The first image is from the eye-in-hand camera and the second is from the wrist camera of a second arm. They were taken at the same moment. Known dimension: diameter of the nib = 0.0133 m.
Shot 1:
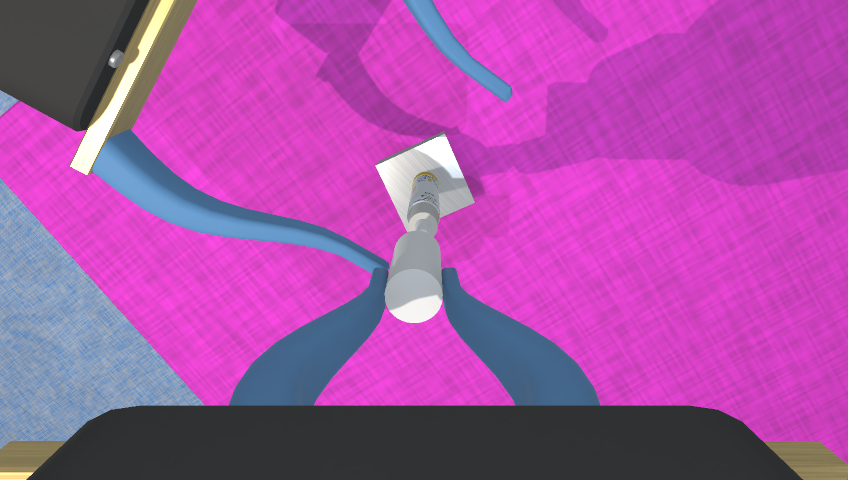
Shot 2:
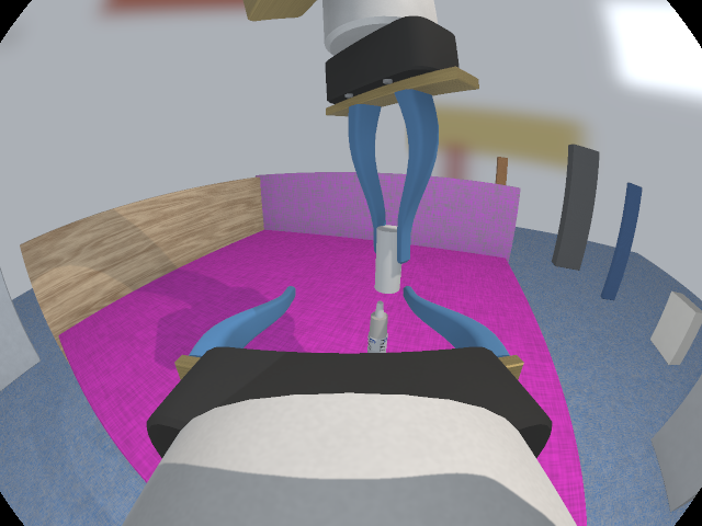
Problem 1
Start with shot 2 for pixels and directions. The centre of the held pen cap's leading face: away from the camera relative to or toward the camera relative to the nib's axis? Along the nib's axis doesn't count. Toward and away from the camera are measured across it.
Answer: Away
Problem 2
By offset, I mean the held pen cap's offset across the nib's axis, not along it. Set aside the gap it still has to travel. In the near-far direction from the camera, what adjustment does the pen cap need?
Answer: Move it nearer the camera.
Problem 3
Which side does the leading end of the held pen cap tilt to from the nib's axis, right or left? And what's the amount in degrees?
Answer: 0 degrees
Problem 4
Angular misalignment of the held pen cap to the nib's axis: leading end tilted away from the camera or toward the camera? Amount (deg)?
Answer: 0 degrees
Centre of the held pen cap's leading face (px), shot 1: (417, 252)
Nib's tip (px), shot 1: (422, 234)
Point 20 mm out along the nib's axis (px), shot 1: (421, 250)
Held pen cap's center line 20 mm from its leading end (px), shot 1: (415, 271)
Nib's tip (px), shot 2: (380, 302)
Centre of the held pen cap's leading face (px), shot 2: (387, 288)
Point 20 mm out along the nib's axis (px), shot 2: (381, 276)
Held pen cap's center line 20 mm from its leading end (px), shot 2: (388, 260)
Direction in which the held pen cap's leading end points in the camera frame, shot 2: [0.00, 0.92, 0.39]
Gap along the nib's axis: 11 mm
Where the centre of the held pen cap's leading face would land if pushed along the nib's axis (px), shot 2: (386, 301)
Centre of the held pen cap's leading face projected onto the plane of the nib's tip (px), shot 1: (418, 243)
